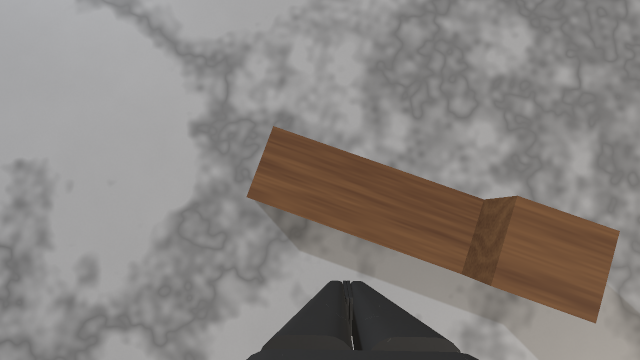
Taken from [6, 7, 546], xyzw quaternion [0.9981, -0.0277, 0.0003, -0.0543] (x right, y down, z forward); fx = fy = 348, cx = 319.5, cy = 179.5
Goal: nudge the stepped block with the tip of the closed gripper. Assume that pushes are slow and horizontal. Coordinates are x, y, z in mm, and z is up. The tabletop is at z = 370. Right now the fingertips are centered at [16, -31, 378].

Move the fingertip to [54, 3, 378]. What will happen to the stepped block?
It slides, and turns clockwise by about 10° (seen from above).

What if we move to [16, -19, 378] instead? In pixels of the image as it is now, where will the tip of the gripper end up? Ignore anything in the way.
[344, 270]
